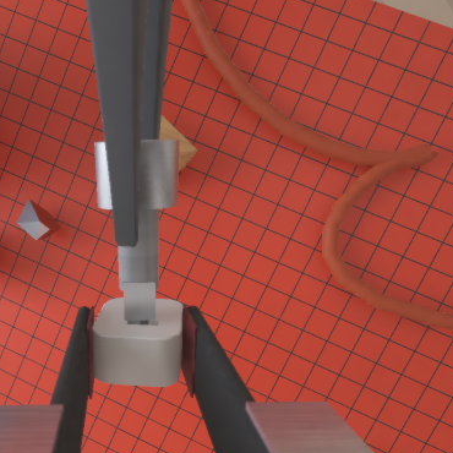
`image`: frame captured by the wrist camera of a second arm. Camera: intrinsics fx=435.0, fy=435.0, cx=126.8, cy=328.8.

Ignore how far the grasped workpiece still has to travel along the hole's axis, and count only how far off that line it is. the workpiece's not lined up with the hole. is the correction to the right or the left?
to the right

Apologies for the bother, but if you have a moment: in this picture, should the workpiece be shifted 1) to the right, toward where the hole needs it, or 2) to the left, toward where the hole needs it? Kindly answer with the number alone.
1

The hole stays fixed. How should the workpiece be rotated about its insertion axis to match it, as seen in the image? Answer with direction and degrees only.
clockwise 9 degrees
